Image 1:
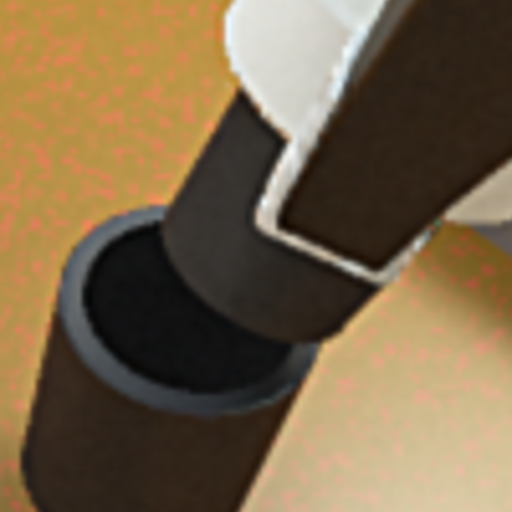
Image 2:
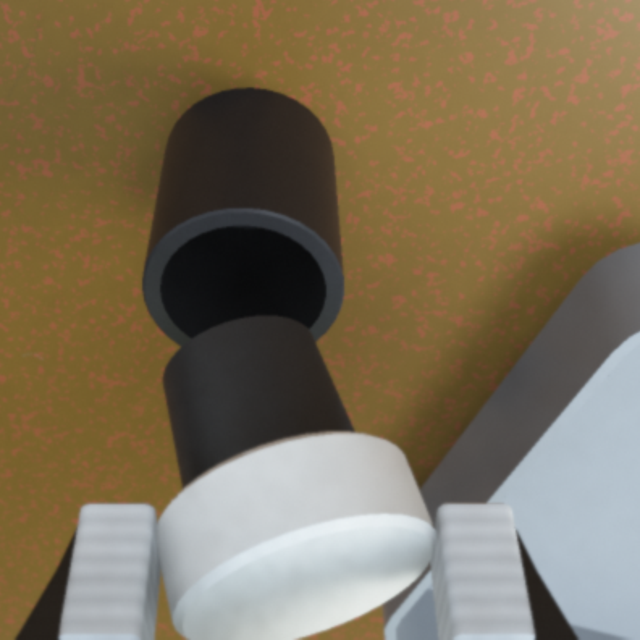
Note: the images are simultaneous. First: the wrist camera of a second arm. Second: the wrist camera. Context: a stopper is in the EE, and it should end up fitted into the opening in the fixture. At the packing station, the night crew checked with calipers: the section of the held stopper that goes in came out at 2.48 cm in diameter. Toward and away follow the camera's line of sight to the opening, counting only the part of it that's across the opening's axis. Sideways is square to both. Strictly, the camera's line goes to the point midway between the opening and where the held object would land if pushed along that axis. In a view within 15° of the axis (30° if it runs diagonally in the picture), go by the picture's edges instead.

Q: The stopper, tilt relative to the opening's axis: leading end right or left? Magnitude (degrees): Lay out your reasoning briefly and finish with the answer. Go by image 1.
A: Leading end at [256, 265]
10 mm back along its center line: [307, 198]
If it were straight, that would be at [281, 204]
The difference has a component of 22.8 px right
At about 9.83 px/mm, that's 22.8 / 9.83 = 2.3 mm
Its tail end leans asin(2.3 / 10) = 13° that way, so its leading end points left
=> 13° left
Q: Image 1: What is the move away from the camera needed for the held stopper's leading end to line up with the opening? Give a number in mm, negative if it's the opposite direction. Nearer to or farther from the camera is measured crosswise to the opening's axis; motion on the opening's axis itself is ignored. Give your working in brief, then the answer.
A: Image 1: leading end at [256, 265], opening at [191, 303]
Image 2: leading end at [240, 365], opening at [243, 292]
Let g be the gap along the axis, d the offset away from image 1's camera, and s the offset to the right in image 1
s ≈ 5.3 mm
In image 1 it looks 6.0 mm out along the axis: 0.64 g + 0.77 d - 0.02 s = 6.0
In image 2 it looks 0.0 mm across the axis (right is positive): 0.99 d + 0.11 s = 0.0
Solving: g = 10.2 mm, d = -0.6 mm
=> 0.6
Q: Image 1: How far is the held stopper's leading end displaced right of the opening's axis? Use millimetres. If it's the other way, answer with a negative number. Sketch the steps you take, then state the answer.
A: Leading end at [256, 265], opening at [191, 303]
Gap along the axis ≈ 10.2 mm
Pushed straight in, it lands at [234, 321]
Its miss has a component of 46.6 px right
Scale that way ≈ 8.82 px/mm
Offset = 46.6 / 8.82 = 5.3 mm
=> 5.3
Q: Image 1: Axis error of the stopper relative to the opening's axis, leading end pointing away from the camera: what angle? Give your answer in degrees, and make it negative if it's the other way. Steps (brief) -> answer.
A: Leading end at [256, 265]
10 mm back along its center line: [307, 198]
If it were straight, that would be at [281, 204]
The difference has a component of 19.0 px away from the camera
At about 7.1 px/mm, that's 19.0 / 7.1 = 2.7 mm
Its tail end leans asin(2.7 / 10) = 16° that way, so its leading end points towards the camera
=> -16
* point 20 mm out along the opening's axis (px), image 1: [232, 186]
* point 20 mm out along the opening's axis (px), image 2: [238, 386]
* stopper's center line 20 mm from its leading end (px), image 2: [277, 485]
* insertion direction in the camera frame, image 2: [-0.01, -0.60, 0.80]
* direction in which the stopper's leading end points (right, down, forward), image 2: [-0.28, -0.73, 0.62]
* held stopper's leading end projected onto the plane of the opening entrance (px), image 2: [242, 318]
